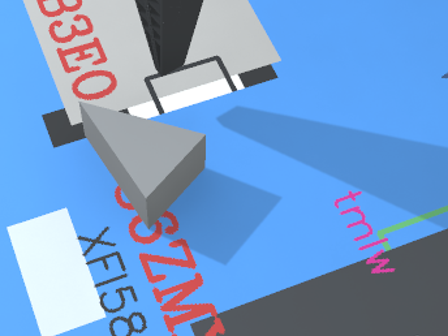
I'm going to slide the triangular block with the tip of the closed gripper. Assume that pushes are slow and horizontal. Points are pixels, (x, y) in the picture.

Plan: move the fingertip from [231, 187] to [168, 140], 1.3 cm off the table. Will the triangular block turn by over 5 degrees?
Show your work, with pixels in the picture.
In the picture, it goes mostly left.
The center of mass is at [144, 160].
The push's line passes above the center of mass.
Pushing left, above the center of mass, turns it counterclockwise.
Answer: Yes
